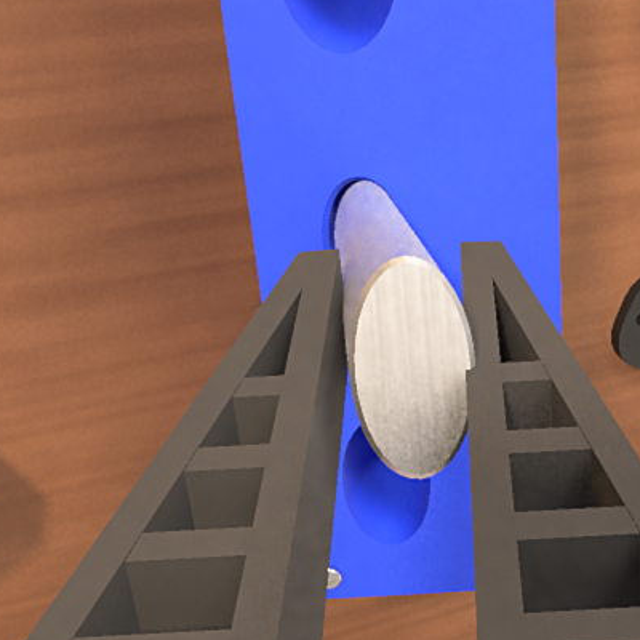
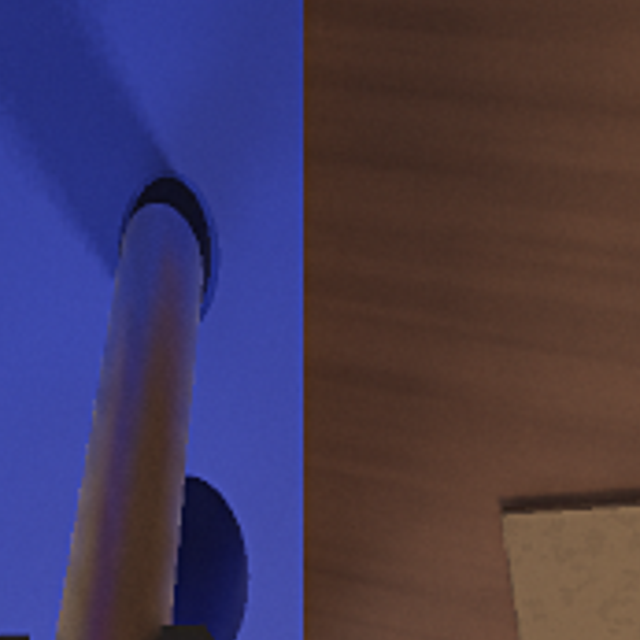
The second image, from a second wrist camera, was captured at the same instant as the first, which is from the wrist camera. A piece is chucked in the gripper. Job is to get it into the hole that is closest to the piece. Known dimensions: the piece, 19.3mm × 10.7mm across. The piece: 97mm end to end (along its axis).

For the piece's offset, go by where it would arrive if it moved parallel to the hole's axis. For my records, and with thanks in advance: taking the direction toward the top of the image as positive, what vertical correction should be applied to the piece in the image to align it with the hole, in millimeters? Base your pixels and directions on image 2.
+1 mm

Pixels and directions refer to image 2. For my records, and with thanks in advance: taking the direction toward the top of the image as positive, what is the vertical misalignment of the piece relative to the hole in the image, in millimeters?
-1 mm

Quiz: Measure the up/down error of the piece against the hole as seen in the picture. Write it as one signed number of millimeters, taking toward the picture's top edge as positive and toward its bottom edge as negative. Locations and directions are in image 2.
-1 mm

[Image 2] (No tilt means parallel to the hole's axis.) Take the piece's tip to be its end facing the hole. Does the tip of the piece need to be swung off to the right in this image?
No.

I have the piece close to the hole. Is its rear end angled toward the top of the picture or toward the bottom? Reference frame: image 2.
Bottom

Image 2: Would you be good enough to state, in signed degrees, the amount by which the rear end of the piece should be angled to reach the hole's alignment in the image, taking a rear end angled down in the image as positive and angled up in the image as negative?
-17°

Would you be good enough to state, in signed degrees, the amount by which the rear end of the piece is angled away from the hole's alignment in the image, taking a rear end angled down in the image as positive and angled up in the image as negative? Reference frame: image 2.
+17°

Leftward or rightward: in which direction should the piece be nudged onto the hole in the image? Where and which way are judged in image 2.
Rightward
